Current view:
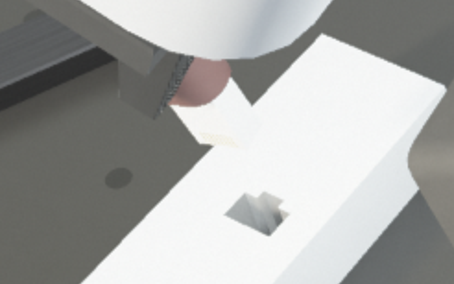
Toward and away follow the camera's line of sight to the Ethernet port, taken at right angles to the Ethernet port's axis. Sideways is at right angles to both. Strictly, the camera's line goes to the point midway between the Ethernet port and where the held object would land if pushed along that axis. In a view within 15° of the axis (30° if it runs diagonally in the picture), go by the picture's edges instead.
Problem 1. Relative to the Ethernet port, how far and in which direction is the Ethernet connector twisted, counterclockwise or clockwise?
It's twisted 9.1° counterclockwise.

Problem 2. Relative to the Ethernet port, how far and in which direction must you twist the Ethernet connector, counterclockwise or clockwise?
Twist it 9.1° clockwise.

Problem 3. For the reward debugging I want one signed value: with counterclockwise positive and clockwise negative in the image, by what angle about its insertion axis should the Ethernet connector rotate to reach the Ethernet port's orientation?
-9.1°

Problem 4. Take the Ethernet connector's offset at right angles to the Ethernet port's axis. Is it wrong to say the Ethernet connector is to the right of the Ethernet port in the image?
No

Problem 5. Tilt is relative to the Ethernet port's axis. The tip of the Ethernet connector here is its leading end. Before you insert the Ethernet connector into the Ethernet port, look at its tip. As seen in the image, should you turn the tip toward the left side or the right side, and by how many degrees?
The left side, 11.9 degrees
